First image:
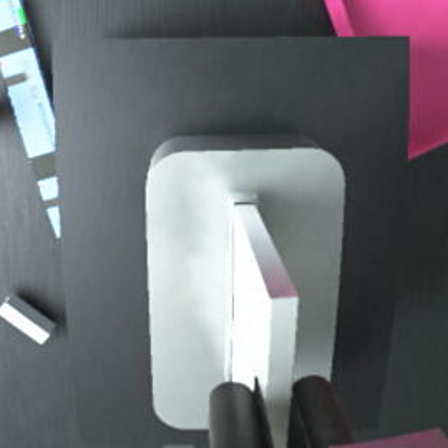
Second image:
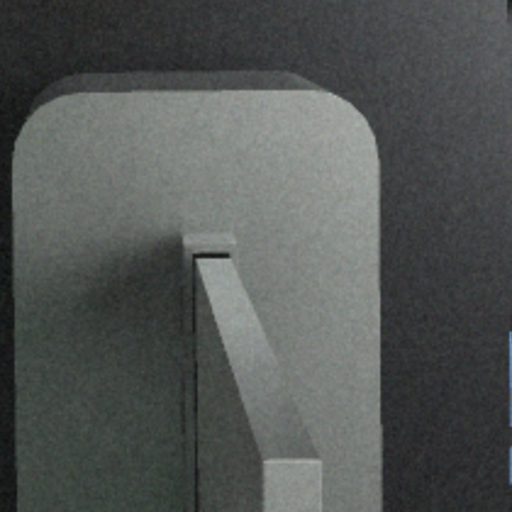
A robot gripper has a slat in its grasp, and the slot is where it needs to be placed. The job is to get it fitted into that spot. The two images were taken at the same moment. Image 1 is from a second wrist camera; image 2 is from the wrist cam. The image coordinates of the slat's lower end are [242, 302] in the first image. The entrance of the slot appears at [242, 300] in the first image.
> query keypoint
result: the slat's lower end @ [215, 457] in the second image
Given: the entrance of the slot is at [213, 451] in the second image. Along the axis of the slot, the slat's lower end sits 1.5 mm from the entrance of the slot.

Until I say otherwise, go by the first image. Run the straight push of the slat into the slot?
Yes. It's lined up and straight, so push it straight in.
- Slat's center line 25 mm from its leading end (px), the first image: [253, 343]
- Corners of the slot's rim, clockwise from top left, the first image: [233, 202], [254, 202], [249, 383], [230, 384]
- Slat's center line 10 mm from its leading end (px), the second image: [223, 491]
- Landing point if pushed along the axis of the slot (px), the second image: [214, 452]
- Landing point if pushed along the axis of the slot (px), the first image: [242, 300]
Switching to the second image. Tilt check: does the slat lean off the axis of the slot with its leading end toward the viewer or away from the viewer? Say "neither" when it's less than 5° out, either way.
neither
